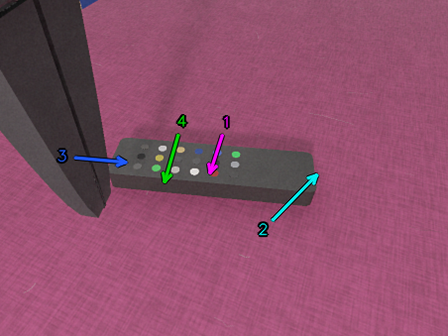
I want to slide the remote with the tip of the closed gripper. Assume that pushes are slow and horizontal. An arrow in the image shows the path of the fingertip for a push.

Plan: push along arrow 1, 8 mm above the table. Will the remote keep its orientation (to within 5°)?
Yes
